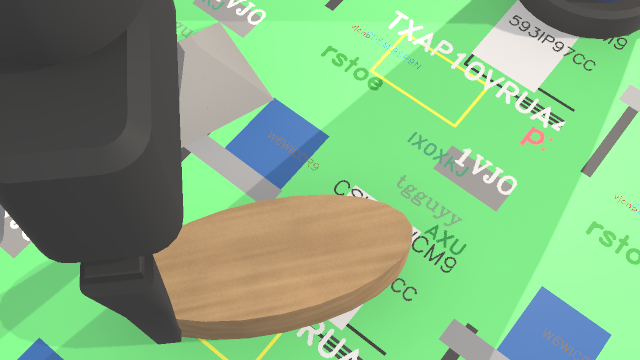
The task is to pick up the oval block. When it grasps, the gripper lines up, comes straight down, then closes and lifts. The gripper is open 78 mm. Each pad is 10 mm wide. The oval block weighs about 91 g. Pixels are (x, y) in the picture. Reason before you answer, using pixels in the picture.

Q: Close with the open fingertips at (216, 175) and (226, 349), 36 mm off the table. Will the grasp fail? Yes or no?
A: Way in: clear.
Between the pads: nothing. They close 8 mm short of it.
Answer: Yes
